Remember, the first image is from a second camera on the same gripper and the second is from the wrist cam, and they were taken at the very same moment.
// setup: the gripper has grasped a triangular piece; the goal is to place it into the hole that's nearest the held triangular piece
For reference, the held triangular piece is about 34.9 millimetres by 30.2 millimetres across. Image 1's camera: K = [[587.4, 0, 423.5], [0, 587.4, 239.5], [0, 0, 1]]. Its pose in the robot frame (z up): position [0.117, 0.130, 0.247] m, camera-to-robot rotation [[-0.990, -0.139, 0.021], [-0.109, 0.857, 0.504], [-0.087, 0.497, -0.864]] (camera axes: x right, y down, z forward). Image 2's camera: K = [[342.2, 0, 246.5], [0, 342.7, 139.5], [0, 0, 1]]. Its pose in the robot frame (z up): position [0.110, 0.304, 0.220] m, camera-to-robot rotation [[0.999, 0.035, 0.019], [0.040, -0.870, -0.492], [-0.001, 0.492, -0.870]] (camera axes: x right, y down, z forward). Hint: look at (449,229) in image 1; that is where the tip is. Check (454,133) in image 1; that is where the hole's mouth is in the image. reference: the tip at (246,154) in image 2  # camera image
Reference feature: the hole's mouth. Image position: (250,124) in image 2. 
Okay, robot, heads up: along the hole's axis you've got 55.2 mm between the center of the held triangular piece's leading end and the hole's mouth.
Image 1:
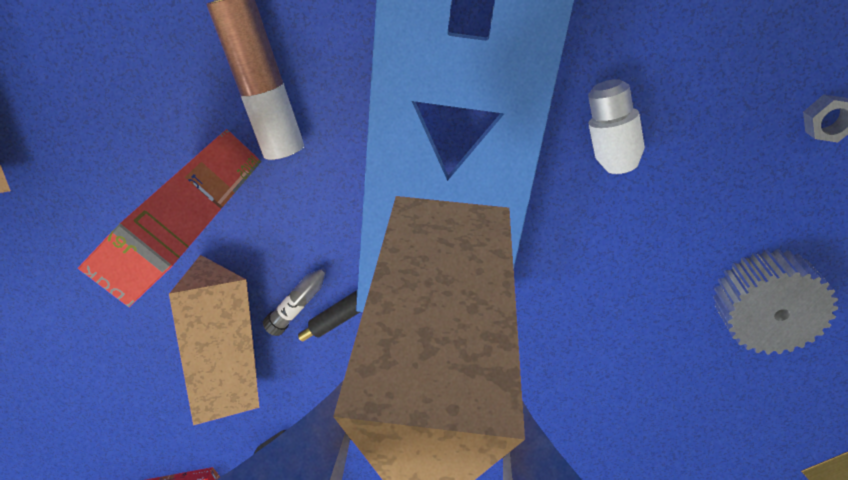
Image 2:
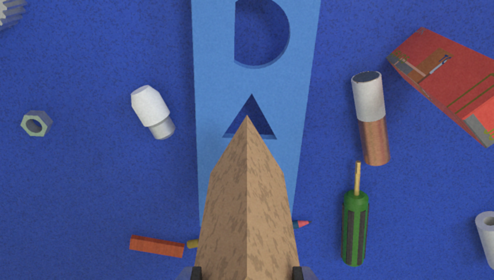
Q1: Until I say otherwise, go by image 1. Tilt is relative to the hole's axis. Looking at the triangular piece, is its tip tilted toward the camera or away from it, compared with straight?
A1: toward
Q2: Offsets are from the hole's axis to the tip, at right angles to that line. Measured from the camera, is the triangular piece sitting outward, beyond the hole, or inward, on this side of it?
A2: Outward
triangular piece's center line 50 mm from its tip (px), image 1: (438,335)
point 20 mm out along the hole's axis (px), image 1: (451,152)
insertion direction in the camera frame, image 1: [0.09, -0.50, 0.86]
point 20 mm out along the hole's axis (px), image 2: (250,140)
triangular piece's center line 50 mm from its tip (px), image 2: (246,229)
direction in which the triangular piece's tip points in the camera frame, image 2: [0.00, -0.46, 0.89]
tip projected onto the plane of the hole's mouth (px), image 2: (247,106)
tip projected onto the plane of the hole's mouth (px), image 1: (456,162)
